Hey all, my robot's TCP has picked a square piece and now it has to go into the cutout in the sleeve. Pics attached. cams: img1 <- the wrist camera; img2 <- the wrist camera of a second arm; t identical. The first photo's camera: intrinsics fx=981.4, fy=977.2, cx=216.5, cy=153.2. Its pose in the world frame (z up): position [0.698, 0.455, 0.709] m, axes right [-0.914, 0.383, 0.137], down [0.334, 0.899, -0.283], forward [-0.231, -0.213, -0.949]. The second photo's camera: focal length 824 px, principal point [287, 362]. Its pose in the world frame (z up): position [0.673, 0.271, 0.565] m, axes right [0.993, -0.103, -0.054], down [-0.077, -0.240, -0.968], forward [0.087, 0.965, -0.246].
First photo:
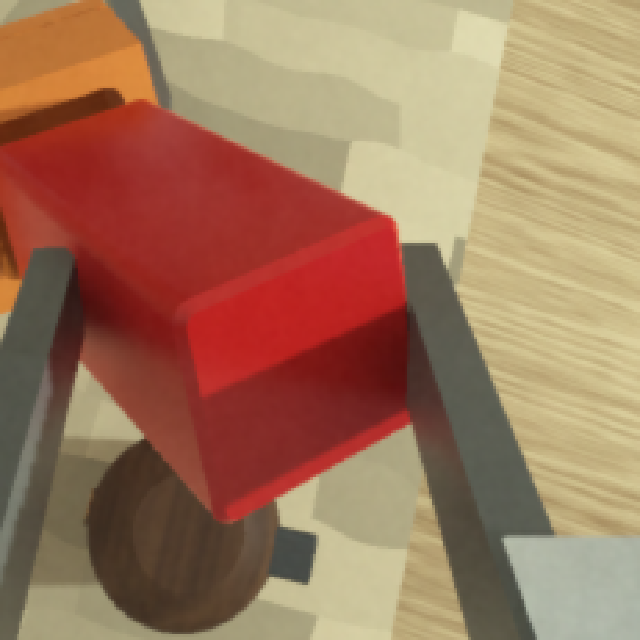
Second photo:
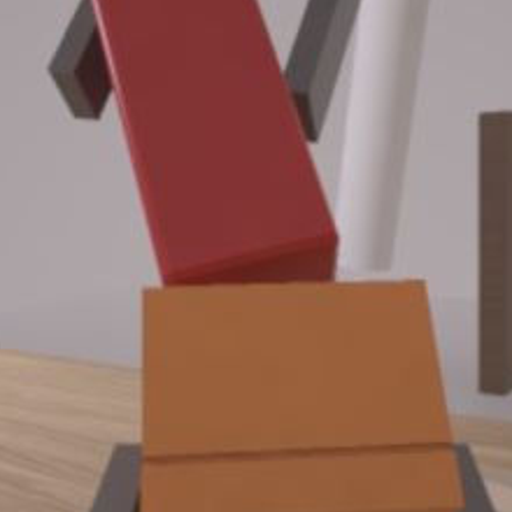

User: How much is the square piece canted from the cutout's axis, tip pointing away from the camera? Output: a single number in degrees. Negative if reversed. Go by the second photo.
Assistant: 5
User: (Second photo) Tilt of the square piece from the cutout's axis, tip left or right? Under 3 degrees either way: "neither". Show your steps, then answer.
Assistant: Tip at [256, 299]
50 mm back along its center line: [193, 85]
If it were straight, that would be at [243, 92]
The difference has a component of 48.2 px left
At about 4.9 px/mm, that's 48.2 / 4.9 = 9.8 mm
Its rear end leans asin(9.8 / 50) = 11° that way, so its tip points right
So: Right
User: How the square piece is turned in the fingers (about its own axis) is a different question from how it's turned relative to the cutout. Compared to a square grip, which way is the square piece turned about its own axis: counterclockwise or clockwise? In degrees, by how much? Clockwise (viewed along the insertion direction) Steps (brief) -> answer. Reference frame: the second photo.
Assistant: Across its tip, its midline runs from [179, 319] to [332, 280]
Square in the fingers, that would run from [183, 324] to [331, 274]
So it's rolled about 10° counterclockwise
So: 10 degrees counterclockwise
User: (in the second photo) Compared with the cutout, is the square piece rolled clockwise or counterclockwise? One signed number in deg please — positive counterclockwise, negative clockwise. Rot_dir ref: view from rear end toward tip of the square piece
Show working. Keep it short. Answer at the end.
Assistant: Across its tip, its midline runs from [179, 319] to [332, 280]
Matched to the cutout, that would run from [179, 316] to [331, 283]
So it's rolled about 5° clockwise
So: -5
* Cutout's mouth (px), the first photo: [61, 186]
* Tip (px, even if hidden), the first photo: [88, 201]
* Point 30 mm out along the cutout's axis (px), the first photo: [95, 264]
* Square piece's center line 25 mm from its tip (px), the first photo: [149, 248]
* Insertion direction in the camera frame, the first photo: [-0.32, -0.38, 0.87]
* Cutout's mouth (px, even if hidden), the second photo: [278, 349]
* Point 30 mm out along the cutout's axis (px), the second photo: [267, 210]
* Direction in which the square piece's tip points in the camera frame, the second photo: [0.27, 0.89, -0.36]
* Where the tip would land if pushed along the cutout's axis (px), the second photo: [259, 348]
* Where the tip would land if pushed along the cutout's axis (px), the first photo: [77, 178]
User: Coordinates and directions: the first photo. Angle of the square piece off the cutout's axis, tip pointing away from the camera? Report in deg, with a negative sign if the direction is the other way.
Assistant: 3
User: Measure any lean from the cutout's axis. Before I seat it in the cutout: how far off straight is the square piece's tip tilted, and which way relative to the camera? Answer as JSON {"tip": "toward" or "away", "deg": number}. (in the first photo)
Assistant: {"tip": "away", "deg": 3}
